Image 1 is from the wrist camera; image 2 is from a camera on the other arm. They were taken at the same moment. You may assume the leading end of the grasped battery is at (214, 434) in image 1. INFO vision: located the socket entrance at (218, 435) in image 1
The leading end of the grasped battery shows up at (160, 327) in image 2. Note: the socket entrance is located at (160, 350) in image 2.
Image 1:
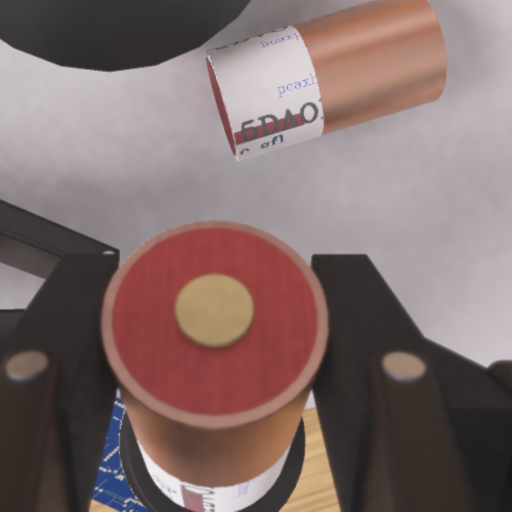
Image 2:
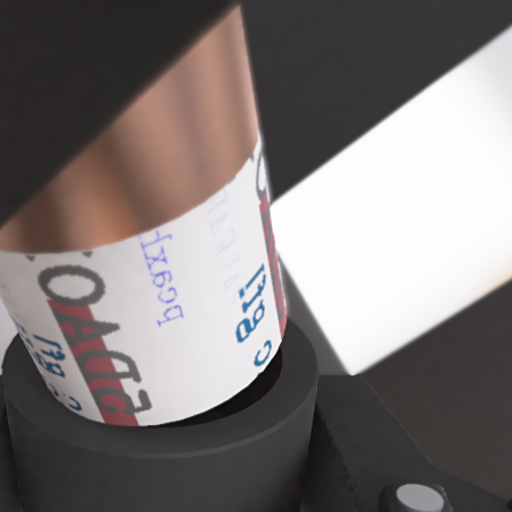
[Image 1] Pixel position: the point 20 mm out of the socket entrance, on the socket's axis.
(240, 430)
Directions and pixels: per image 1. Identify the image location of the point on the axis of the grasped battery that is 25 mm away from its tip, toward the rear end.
(214, 396)
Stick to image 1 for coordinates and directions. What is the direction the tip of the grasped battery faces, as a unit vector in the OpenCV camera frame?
[0.01, 0.58, 0.81]
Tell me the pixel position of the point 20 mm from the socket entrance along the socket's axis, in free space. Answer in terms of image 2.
(159, 213)
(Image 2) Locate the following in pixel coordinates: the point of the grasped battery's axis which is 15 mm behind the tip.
(130, 236)
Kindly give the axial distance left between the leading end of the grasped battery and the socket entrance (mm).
4.9 mm
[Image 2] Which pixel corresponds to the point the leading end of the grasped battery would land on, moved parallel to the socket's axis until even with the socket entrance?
(160, 358)
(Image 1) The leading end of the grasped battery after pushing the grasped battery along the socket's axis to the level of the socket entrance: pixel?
(210, 435)
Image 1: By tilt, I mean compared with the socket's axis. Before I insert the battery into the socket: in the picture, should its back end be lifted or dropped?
Dropped
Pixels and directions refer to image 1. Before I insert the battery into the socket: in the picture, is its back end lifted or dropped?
Lifted
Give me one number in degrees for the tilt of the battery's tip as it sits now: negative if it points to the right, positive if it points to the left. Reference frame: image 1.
-12°
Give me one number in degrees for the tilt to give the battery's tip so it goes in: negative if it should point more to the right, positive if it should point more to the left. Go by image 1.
+12°
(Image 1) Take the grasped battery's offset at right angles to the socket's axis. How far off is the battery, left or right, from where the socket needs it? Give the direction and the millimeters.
2.1 mm left
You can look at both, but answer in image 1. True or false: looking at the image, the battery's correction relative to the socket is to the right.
True
